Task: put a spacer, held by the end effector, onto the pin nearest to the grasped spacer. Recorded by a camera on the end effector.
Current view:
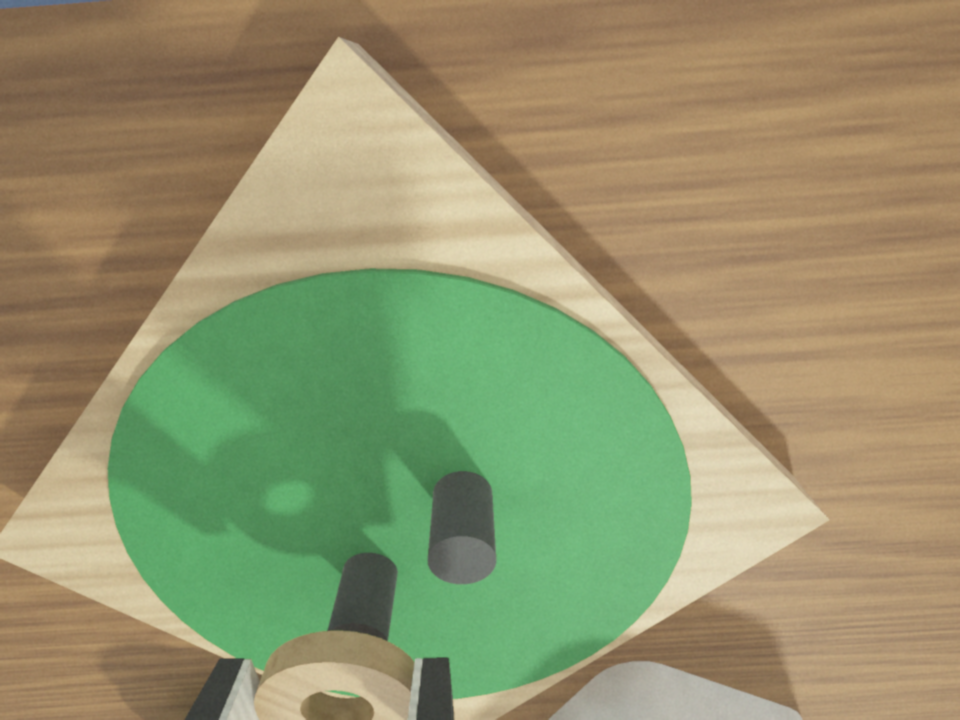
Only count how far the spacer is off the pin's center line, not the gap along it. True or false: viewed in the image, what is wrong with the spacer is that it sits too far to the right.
False

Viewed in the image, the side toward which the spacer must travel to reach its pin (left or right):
Right

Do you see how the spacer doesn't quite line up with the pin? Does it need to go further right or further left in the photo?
It needs to go further right.
